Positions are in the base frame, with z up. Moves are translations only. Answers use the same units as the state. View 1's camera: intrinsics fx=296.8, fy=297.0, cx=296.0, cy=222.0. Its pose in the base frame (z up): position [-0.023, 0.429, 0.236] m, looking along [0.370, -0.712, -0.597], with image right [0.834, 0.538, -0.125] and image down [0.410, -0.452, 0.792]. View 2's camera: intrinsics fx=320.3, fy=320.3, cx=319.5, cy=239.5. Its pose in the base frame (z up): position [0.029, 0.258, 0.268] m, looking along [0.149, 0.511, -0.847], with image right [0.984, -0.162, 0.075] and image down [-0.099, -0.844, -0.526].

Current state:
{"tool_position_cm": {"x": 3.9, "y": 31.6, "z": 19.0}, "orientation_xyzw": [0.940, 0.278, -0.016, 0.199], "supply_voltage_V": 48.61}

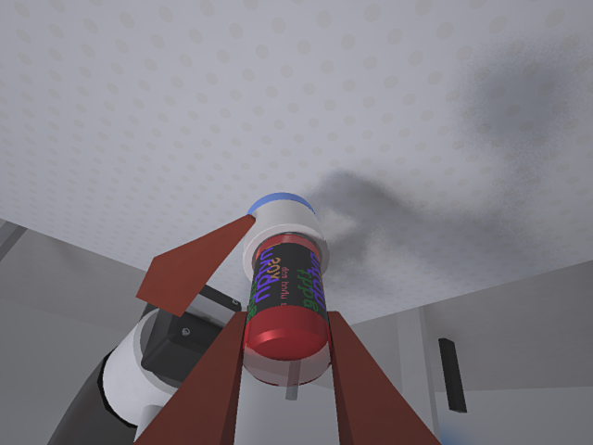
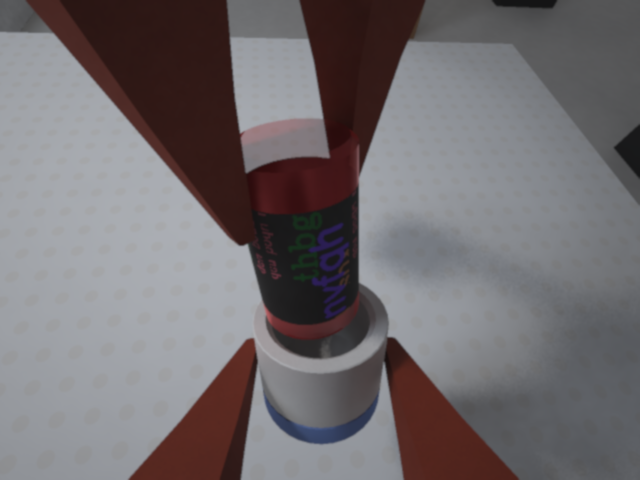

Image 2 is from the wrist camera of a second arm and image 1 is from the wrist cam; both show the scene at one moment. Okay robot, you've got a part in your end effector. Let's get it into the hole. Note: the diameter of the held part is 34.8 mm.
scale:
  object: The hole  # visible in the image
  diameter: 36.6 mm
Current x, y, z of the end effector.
{"x": 3.9, "y": 31.6, "z": 19.0}
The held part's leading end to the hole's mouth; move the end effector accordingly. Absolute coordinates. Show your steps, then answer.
Now at {"x": 3.9, "y": 31.6, "z": 19.0}
Move by {"x": 0.2, "y": -0.4, "z": 0.0}
x: 3.9 + 0.2 = 4.1
y: 31.6 - 0.4 = 31.2
z: 19.0 + 0.0 = 19.0
=> {"x": 4.1, "y": 31.2, "z": 19.0}
